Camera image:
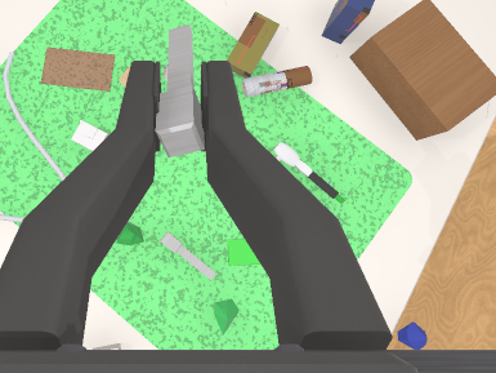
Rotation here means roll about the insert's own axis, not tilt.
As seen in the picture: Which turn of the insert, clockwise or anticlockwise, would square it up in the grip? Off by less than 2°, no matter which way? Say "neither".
Clockwise
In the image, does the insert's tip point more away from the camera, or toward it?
Away
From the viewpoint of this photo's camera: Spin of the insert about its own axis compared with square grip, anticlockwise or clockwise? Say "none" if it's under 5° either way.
Anticlockwise
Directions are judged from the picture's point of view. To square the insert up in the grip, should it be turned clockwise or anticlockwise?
Clockwise
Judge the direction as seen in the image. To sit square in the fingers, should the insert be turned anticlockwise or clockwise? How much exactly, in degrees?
Clockwise, 18°
